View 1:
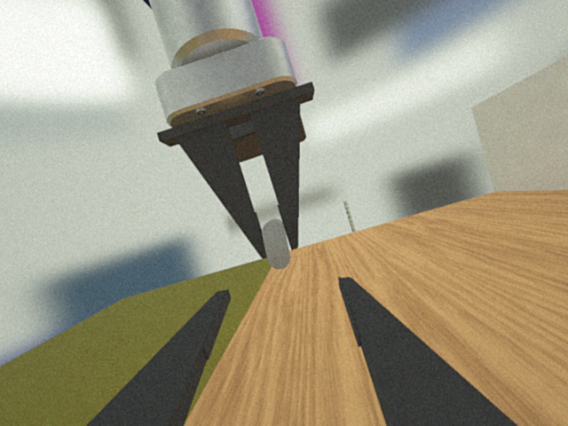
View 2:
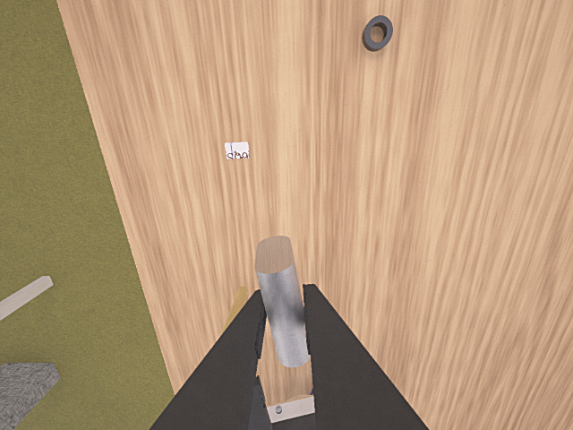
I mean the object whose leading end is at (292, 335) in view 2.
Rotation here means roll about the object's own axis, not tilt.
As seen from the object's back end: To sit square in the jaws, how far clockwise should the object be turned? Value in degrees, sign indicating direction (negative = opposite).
5
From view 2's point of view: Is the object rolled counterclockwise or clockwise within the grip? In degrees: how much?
5° counterclockwise
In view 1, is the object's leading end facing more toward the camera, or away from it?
Toward
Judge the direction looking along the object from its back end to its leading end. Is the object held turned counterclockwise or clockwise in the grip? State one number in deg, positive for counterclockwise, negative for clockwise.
5
